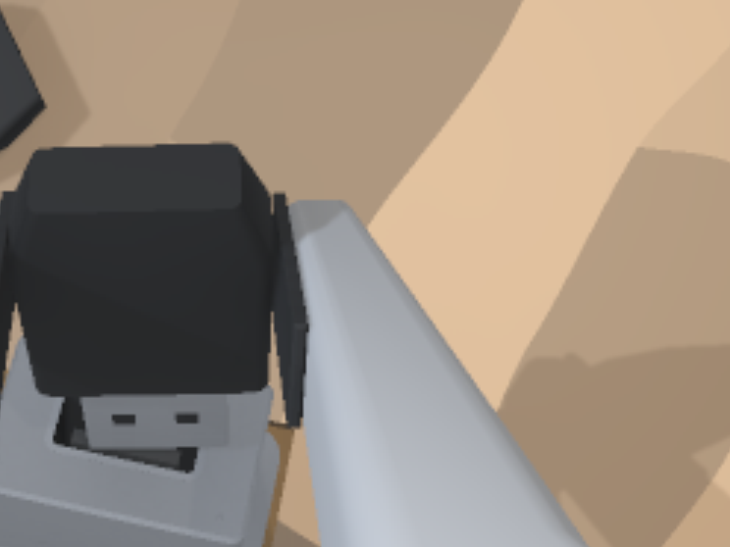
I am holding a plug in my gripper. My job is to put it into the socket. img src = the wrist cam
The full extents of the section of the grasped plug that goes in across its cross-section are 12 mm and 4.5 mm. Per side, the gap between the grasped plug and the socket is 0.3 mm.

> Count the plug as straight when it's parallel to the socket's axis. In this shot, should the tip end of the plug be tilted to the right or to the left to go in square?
It should be tilted to the left.
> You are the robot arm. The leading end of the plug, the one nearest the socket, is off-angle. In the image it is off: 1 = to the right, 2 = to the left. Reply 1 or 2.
1
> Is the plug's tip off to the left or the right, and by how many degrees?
The right, 5°
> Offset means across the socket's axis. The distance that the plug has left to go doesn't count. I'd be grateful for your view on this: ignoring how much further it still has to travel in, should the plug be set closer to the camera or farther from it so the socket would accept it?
closer
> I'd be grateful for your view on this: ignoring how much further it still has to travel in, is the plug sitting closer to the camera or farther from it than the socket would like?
farther
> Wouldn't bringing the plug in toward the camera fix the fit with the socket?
Yes
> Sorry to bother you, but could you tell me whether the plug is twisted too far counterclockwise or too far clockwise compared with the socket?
Counterclockwise
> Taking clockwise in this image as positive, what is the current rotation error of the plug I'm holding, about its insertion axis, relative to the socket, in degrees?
-12°
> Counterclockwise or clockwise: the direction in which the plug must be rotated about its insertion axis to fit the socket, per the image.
clockwise
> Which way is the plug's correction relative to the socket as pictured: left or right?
Left
